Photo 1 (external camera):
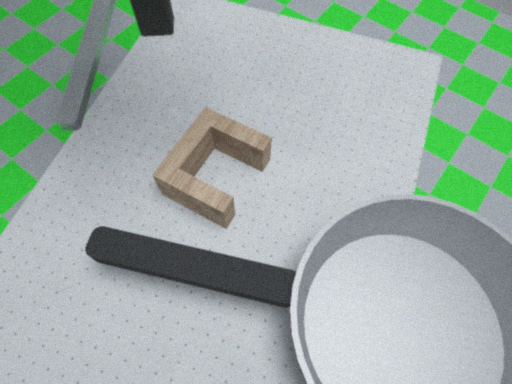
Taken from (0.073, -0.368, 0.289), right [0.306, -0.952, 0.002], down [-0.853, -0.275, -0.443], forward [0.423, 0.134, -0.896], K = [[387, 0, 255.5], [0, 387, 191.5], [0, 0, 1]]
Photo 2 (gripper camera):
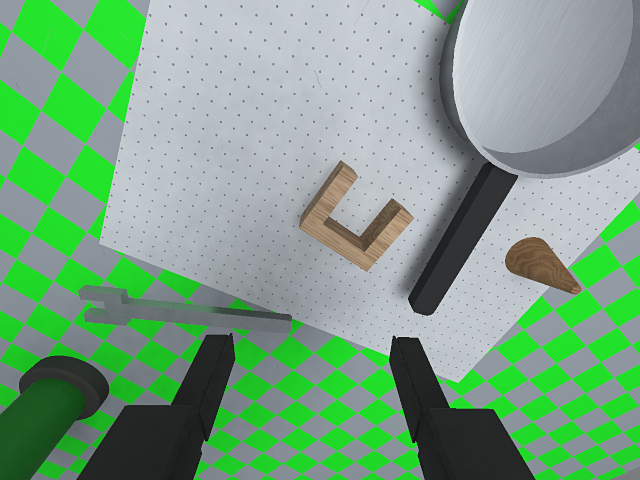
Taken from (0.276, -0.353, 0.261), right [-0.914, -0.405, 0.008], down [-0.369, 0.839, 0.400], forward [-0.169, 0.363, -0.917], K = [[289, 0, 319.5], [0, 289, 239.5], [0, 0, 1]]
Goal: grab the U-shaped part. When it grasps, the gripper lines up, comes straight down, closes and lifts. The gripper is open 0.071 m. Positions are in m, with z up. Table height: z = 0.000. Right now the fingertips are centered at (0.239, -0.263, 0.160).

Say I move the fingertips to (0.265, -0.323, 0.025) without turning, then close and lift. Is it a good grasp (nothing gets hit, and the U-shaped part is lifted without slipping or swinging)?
No.
